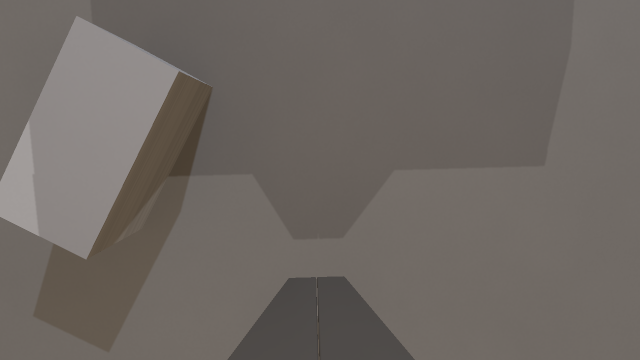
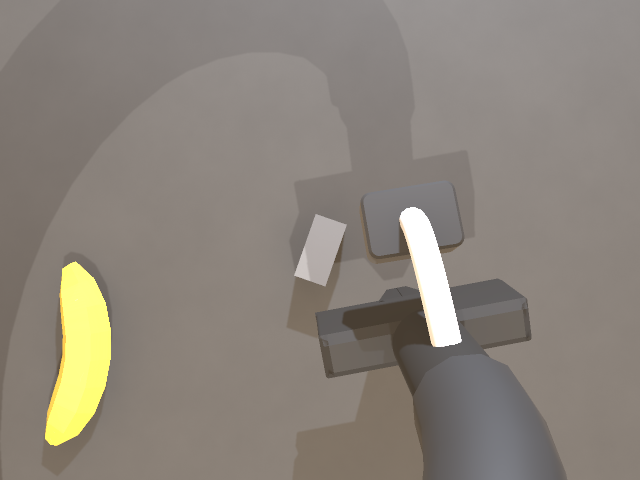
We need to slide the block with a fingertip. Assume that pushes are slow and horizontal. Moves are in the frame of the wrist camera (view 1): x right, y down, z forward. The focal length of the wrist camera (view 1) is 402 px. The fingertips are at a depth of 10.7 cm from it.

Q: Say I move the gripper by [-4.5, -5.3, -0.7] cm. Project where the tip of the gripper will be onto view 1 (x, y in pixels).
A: [136, 78]

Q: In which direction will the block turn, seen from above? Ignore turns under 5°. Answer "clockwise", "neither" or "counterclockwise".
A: counterclockwise
